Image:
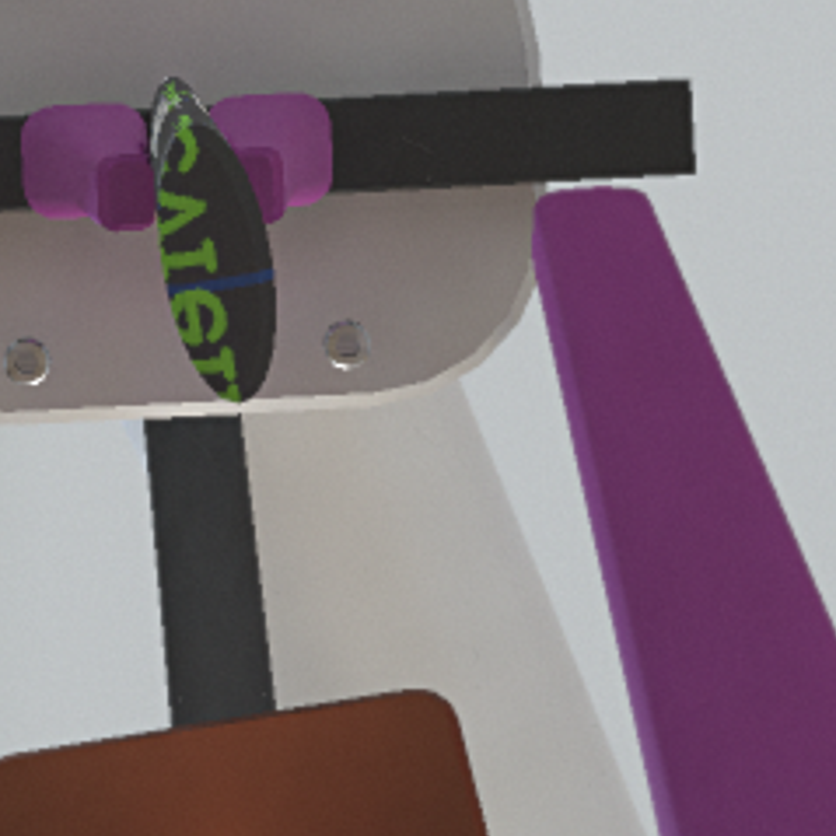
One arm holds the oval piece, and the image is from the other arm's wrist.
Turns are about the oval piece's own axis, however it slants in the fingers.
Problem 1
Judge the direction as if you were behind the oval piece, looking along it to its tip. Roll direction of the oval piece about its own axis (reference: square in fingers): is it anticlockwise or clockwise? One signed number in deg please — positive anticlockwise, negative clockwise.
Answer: -6.5

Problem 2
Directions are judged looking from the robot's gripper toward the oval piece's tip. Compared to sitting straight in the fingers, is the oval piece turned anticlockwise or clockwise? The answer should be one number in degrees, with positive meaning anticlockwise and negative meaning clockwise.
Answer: -6.5

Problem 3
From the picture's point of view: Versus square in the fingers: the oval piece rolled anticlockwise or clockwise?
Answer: anticlockwise
